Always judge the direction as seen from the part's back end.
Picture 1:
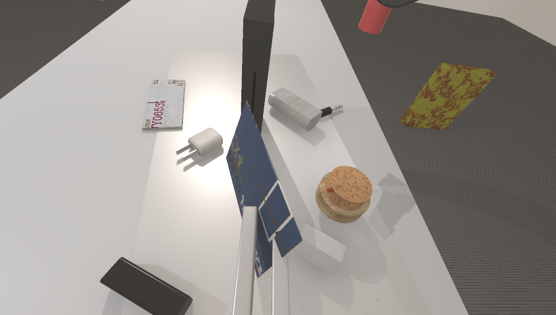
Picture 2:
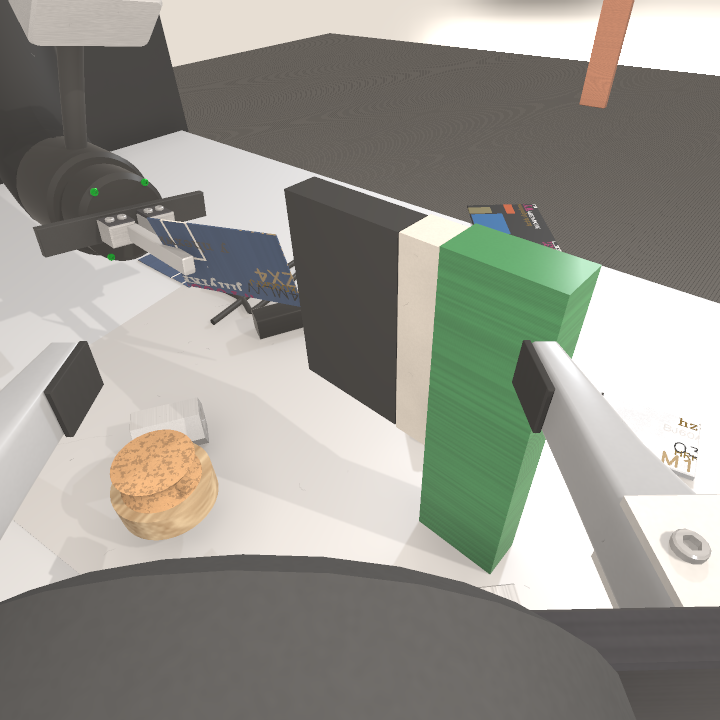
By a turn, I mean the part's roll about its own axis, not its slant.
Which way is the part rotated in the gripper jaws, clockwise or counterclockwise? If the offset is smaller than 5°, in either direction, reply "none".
clockwise

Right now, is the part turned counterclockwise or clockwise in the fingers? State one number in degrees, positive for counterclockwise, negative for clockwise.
-22

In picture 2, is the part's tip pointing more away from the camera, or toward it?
toward
